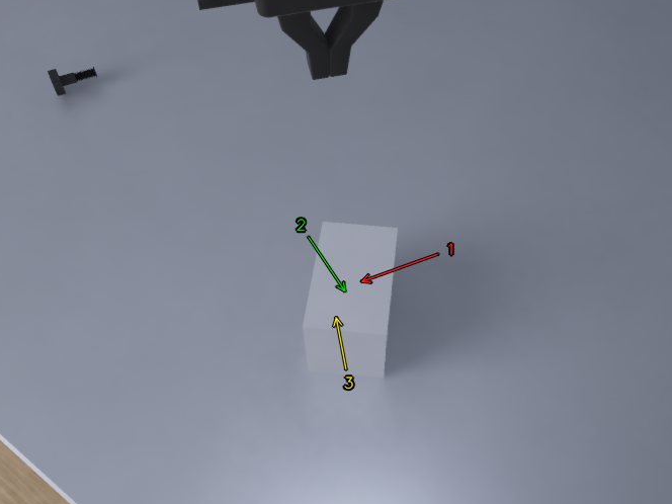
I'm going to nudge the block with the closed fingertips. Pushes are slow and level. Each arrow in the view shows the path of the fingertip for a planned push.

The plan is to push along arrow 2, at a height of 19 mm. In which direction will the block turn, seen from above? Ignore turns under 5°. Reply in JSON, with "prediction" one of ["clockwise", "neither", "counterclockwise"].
{"prediction": "clockwise"}
